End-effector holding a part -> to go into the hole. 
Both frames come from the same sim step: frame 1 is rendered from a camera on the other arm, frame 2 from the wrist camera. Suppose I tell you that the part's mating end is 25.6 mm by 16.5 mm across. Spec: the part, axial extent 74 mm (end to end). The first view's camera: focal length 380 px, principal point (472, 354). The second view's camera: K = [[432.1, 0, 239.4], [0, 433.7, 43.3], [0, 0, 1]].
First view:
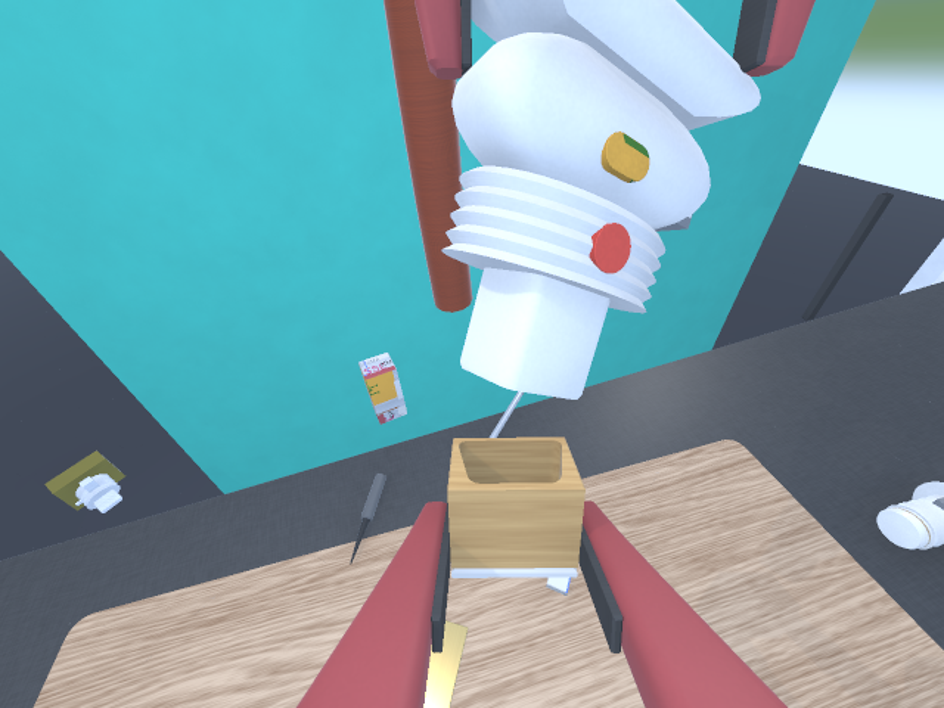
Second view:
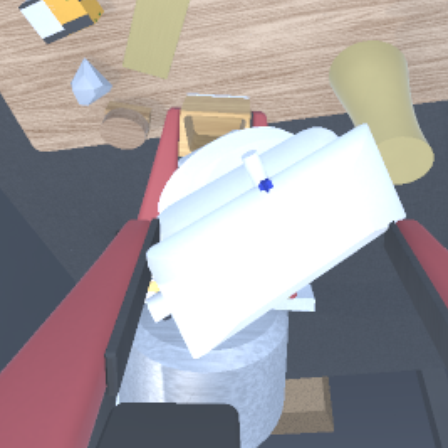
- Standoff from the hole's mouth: 20.6 mm
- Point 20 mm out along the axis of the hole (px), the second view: (211, 156)
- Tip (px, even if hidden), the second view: (216, 163)
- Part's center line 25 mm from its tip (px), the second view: (234, 181)
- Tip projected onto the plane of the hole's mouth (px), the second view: (218, 141)

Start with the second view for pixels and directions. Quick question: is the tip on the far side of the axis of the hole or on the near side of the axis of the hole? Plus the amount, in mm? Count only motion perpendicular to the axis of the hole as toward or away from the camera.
Far side, 2.1 mm

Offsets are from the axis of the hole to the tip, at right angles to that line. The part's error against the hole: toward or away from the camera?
Away

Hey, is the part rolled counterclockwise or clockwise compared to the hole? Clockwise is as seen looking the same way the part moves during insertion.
Counterclockwise

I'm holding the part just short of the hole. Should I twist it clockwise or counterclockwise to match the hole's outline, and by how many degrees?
Clockwise, 26 degrees.
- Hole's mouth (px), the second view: (214, 135)
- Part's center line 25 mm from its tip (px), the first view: (556, 268)
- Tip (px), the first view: (524, 384)
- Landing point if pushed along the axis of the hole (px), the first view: (521, 465)
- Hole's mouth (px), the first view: (512, 459)

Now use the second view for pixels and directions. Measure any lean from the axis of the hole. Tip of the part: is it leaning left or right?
Left.

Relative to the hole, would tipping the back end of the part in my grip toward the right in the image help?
No

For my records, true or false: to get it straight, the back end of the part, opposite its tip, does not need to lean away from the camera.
False
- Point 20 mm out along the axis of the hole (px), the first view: (513, 382)

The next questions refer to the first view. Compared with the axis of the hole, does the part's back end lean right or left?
Right

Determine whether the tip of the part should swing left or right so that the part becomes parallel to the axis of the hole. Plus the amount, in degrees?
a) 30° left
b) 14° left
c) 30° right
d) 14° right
d
